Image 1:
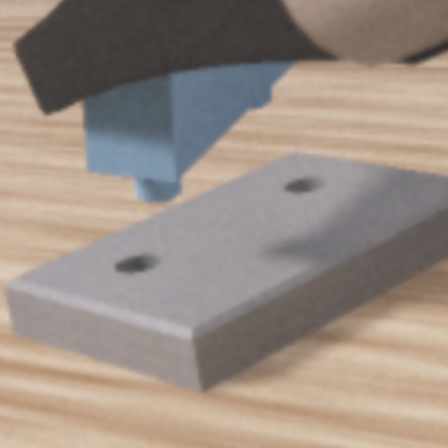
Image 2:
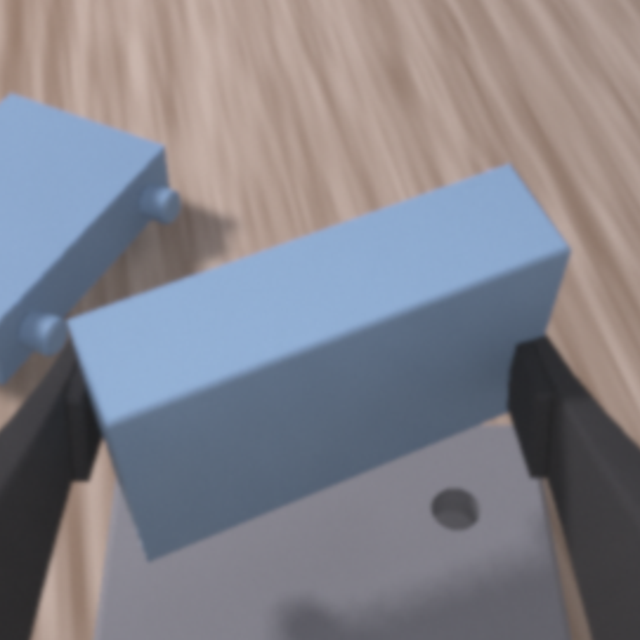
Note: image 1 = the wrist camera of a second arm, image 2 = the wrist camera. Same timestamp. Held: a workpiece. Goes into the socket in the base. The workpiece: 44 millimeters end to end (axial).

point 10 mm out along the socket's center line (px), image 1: (215, 163)
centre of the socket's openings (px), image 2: (330, 510)
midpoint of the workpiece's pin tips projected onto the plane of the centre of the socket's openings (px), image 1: (220, 226)
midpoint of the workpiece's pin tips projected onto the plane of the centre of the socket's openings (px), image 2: (321, 512)
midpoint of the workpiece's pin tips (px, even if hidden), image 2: (321, 459)
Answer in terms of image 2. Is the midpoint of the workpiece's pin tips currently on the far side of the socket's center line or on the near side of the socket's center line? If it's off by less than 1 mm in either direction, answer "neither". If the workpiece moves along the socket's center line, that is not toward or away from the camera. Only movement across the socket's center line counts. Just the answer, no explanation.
neither
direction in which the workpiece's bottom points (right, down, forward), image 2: [-0.01, 0.60, 0.80]
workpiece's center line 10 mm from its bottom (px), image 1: (204, 86)
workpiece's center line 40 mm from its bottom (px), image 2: (325, 303)
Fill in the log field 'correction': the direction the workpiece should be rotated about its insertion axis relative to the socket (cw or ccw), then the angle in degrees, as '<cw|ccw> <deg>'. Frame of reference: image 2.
cw 23.6
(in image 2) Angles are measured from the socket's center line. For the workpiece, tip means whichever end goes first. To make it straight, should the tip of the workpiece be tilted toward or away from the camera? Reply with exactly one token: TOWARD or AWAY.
TOWARD
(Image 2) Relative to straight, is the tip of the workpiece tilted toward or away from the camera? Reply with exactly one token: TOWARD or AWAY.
AWAY
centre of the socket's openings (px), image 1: (225, 222)
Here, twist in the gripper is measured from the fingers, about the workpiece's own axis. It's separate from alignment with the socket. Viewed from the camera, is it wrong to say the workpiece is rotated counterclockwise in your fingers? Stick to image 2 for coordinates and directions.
No
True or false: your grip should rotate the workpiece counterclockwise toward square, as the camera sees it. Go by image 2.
False
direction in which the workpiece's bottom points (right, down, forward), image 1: [0.03, 0.91, 0.41]
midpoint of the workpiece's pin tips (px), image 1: (207, 146)
